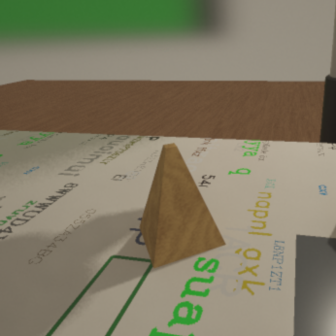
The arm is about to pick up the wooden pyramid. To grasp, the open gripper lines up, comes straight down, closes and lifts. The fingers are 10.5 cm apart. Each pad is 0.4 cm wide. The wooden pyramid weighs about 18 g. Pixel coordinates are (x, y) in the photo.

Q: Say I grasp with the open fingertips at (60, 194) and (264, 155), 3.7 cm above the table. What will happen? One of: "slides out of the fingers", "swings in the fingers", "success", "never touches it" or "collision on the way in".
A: success
